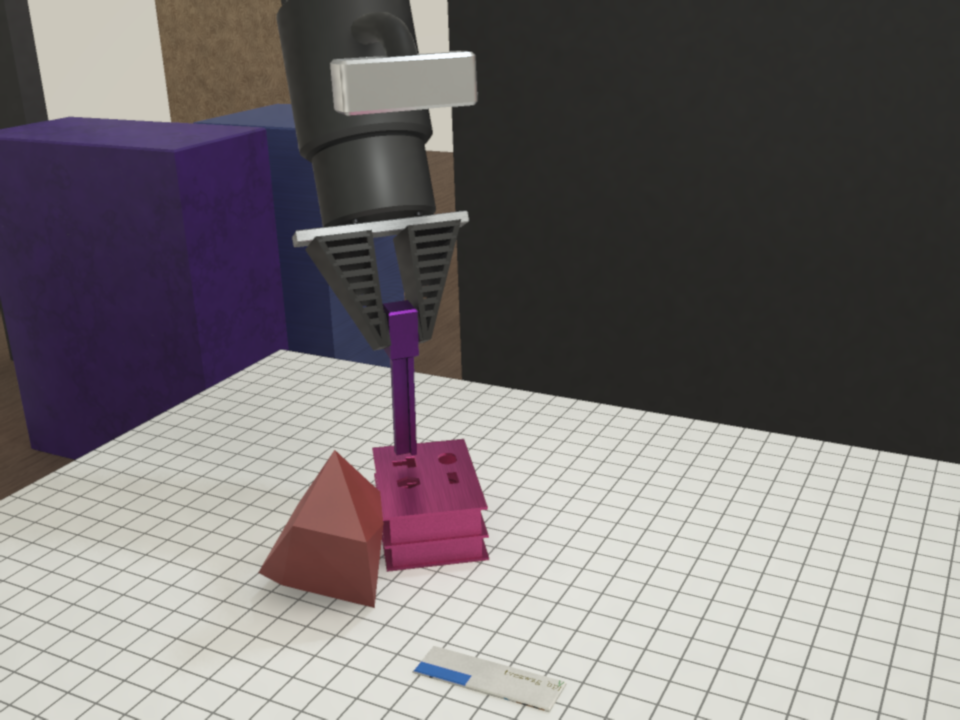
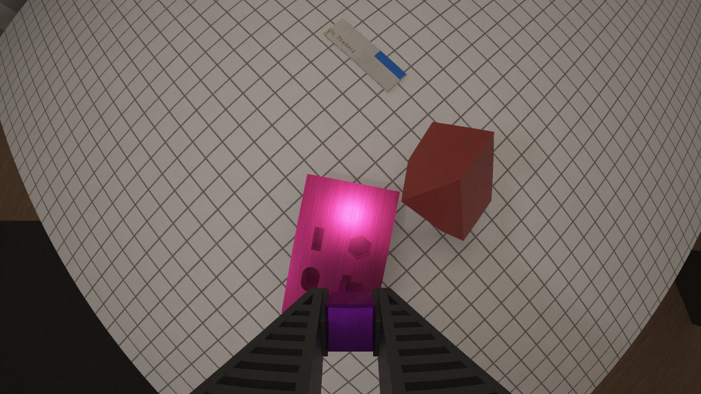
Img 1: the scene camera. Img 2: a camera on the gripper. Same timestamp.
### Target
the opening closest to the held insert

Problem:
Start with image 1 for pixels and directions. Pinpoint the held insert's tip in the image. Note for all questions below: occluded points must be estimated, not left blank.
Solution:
(404, 452)
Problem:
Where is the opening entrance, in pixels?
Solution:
(404, 462)
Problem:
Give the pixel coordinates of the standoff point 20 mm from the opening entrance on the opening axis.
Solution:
(402, 430)
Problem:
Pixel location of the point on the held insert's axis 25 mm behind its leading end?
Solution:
(403, 412)
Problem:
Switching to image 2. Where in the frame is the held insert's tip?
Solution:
(350, 289)
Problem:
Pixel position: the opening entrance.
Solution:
(351, 287)
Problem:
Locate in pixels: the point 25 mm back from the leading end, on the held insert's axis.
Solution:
(350, 296)
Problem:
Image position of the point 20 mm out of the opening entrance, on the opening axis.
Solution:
(351, 295)
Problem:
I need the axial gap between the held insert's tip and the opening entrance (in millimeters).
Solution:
6.3
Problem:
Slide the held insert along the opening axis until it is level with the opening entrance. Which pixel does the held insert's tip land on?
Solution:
(350, 287)
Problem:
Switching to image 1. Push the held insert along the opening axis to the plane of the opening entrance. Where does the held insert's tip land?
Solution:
(405, 462)
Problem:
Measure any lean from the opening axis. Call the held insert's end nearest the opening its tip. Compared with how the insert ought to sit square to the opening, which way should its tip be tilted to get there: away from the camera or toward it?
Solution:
Toward it
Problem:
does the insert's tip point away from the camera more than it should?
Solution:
yes
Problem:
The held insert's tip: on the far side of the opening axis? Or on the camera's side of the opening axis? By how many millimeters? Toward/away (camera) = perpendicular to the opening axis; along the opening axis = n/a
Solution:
0.0 mm
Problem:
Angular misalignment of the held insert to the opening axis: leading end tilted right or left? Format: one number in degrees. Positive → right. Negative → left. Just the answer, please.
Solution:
-1.0
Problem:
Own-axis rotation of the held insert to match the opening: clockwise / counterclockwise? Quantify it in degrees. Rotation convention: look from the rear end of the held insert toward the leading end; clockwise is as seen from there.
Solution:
11.0° clockwise
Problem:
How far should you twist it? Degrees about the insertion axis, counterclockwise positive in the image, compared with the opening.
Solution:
-11.0
